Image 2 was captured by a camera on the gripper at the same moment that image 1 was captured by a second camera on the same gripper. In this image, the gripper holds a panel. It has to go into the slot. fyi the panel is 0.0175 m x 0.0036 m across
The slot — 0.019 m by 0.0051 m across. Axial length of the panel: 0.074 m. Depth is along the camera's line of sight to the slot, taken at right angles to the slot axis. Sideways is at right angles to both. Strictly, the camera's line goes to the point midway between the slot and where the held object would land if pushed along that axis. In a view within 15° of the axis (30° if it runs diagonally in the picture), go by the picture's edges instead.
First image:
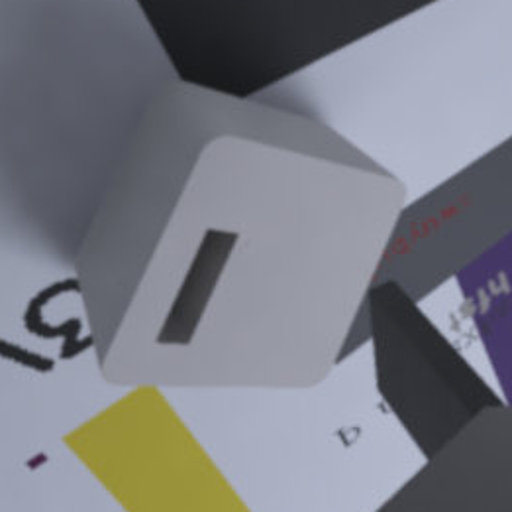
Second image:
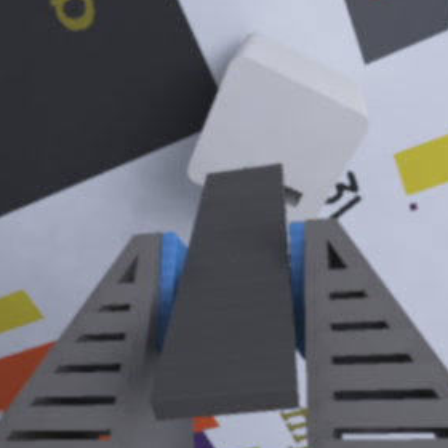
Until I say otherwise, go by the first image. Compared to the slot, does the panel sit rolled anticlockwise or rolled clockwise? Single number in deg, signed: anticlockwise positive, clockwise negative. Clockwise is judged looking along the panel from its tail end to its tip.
32.8
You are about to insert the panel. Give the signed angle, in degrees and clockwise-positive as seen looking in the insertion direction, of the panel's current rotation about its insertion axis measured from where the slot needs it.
-32.8°
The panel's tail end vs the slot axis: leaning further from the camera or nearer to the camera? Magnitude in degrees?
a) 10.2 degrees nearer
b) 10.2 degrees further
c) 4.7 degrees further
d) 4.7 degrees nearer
c
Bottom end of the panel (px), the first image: (384, 334)
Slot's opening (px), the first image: (198, 287)
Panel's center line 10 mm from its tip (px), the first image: (420, 380)
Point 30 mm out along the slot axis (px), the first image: (256, 398)
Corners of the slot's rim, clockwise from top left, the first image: (207, 228), (239, 233), (188, 344), (154, 342)
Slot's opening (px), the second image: (270, 187)
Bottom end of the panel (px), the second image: (245, 175)
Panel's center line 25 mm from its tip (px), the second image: (241, 222)
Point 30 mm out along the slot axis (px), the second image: (261, 235)
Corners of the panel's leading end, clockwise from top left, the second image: (206, 173), (282, 162), (283, 177), (209, 187)
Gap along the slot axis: 31.7 mm
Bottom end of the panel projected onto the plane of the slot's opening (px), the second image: (258, 131)
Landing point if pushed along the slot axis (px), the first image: (302, 240)
